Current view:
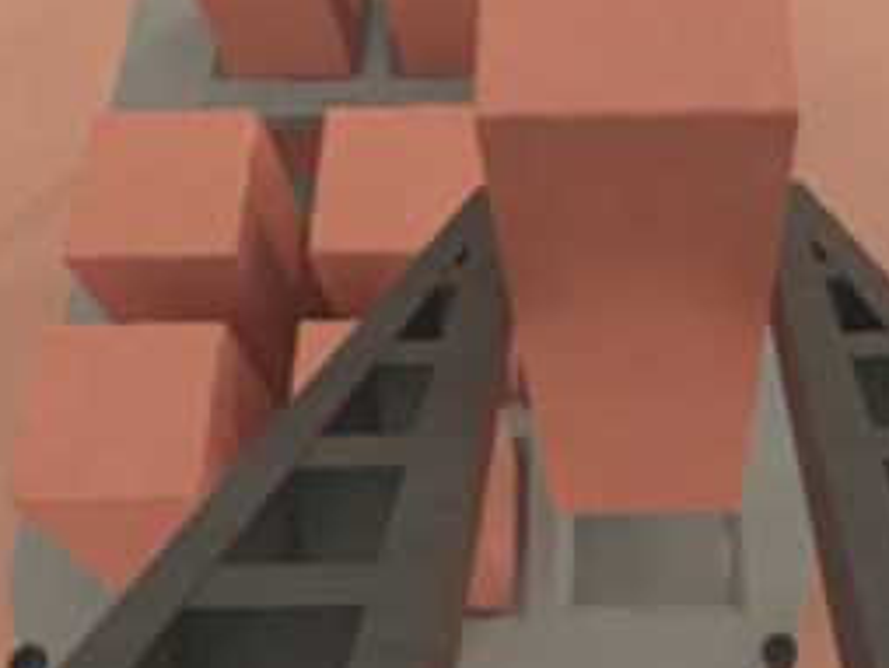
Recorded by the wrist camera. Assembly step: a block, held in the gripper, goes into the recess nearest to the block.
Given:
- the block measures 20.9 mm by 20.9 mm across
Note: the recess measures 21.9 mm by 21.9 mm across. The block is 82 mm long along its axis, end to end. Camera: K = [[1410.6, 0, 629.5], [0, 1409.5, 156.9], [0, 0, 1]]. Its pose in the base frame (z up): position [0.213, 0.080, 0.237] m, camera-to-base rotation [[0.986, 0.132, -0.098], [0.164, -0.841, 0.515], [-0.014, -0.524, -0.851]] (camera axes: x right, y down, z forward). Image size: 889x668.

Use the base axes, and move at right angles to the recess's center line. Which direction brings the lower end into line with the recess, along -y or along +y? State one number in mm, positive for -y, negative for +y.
-0.1

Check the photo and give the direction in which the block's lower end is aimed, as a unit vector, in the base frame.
[0.00, 0.00, -1.00]

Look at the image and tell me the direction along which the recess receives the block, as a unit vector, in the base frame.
[0.00, 0.00, -1.00]

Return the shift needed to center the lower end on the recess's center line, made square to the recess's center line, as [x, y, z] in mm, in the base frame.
[0.3, 0.1, 0.0]

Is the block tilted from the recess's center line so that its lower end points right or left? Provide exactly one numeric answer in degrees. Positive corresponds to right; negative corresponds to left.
0
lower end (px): [645, 424]
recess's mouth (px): [648, 522]
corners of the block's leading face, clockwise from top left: [557, 344], [730, 341], [739, 511], [554, 514]
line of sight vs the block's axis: 21°
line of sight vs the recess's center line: 17°
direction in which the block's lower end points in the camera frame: [0.02, 0.52, 0.85]
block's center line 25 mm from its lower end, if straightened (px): [643, 336]
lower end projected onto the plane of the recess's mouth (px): [646, 522]
